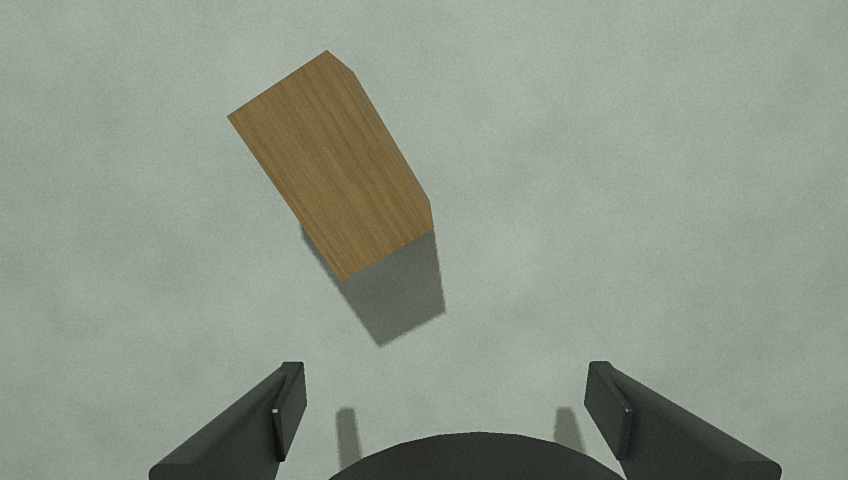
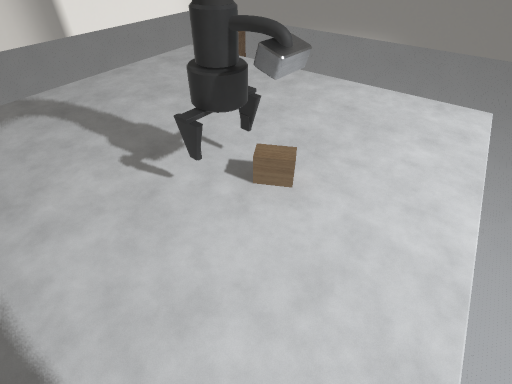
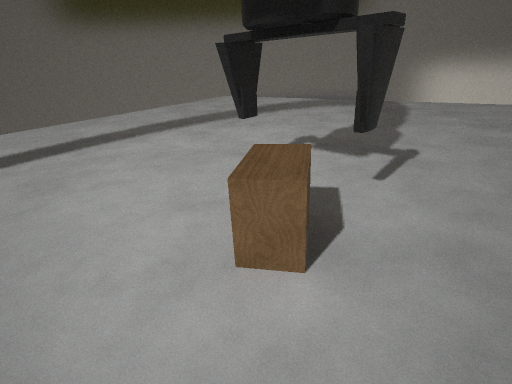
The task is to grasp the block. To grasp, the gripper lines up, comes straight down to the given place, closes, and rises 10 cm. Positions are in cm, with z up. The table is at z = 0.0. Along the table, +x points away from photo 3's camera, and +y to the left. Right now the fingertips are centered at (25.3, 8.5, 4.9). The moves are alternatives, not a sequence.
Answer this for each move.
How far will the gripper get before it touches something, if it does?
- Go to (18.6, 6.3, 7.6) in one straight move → All the way
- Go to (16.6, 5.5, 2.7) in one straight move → About 7.4 cm
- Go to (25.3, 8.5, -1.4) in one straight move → About 5.0 cm
